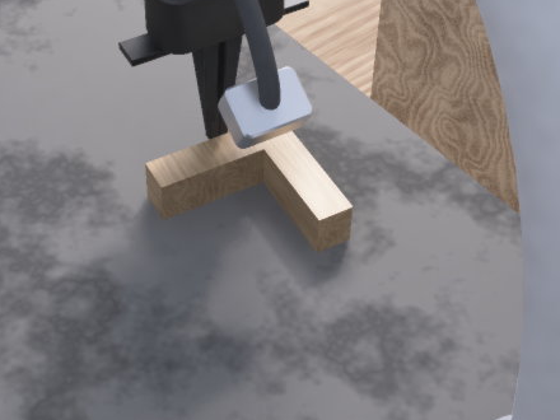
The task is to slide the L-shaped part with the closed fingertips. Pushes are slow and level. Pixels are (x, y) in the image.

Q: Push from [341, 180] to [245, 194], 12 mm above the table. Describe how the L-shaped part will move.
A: It slides, and turns clockwise by about 15° (seen from above).

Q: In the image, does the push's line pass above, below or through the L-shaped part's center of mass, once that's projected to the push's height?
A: Below it

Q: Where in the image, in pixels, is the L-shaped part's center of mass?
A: [256, 177]

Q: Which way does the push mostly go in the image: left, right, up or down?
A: left
